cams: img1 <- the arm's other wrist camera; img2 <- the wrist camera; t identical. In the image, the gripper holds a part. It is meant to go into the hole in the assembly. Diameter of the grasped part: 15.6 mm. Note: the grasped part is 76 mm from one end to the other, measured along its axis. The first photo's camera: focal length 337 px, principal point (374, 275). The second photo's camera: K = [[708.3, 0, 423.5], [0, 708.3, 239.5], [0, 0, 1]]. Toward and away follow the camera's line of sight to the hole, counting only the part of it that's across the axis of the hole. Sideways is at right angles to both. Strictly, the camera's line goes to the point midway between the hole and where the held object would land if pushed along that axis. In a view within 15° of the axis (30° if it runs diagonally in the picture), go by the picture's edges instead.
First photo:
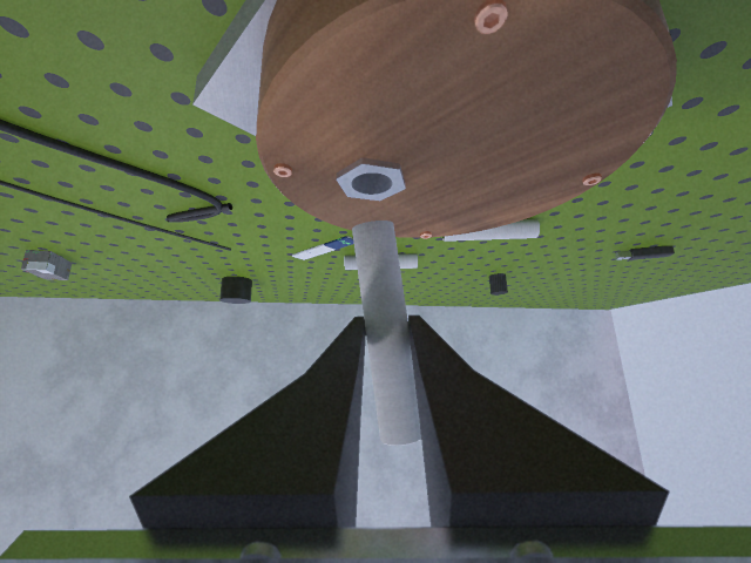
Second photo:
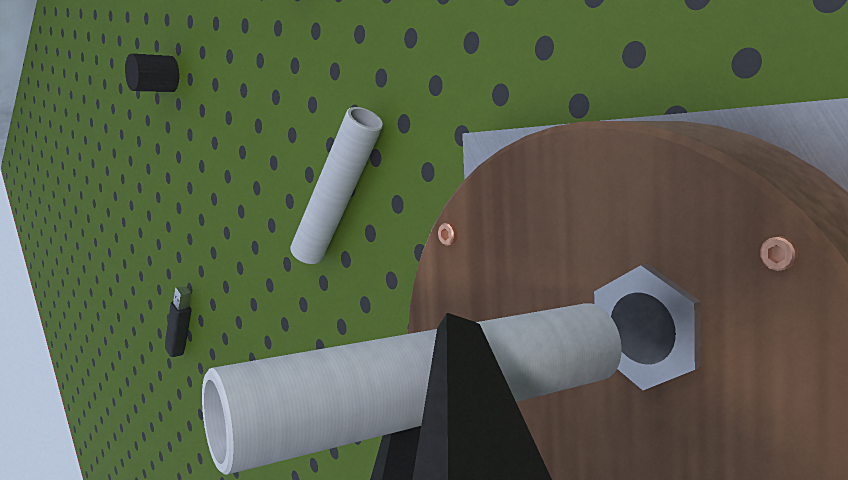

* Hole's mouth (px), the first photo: (371, 184)
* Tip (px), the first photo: (372, 226)
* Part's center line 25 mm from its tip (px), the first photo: (382, 292)
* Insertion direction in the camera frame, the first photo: [-0.02, -0.96, 0.26]
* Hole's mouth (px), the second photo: (641, 328)
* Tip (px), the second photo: (592, 341)
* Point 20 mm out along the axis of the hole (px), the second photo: (587, 347)
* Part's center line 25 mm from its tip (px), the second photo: (492, 362)
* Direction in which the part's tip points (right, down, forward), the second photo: [0.86, -0.08, 0.51]
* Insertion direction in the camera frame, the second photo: [0.74, -0.11, 0.66]
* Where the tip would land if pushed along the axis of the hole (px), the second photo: (638, 325)
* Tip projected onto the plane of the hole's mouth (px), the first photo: (371, 185)

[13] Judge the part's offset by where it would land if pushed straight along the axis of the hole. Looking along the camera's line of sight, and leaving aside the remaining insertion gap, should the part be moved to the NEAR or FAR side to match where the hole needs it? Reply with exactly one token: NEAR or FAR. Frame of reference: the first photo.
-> NEAR

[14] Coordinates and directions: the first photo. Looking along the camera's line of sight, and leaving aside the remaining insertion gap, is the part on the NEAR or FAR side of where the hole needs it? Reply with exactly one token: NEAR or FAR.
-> FAR

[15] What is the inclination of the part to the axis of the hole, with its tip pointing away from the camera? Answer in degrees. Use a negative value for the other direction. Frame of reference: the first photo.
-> -9

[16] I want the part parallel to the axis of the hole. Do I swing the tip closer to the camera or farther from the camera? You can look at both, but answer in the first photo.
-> Farther

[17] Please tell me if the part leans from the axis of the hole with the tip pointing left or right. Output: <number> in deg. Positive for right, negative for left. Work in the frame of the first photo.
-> -7

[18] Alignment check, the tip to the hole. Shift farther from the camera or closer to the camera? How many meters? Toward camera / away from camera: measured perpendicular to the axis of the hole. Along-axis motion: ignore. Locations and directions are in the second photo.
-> 0.0004 m closer

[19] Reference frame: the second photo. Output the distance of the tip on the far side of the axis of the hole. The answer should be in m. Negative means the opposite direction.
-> 0.0004
